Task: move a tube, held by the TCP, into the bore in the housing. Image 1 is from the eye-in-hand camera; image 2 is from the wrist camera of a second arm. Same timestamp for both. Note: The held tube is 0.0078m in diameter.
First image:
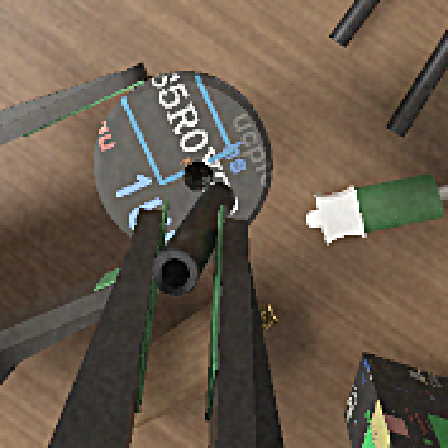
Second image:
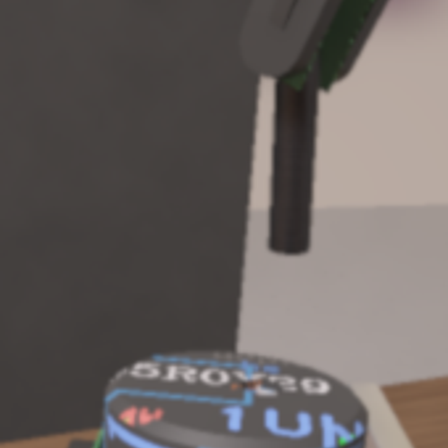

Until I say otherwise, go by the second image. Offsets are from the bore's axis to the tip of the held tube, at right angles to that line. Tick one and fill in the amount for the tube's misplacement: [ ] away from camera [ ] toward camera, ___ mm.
Away from camera, 4.6 mm
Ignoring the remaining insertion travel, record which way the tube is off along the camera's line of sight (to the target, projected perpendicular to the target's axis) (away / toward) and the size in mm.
Away, 4.6 mm
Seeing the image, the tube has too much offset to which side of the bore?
The right
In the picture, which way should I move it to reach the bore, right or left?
left
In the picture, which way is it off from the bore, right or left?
right
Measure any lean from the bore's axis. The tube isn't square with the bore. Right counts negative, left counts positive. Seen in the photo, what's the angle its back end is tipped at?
3°
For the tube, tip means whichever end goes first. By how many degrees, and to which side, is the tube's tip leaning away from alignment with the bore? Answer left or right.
3 degrees, right
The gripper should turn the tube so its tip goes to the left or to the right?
So the tip goes to the left.
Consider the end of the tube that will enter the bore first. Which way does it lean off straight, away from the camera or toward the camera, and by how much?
Away from the camera, 8°
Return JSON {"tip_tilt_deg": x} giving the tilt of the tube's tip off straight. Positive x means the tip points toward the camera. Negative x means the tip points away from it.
{"tip_tilt_deg": -8}
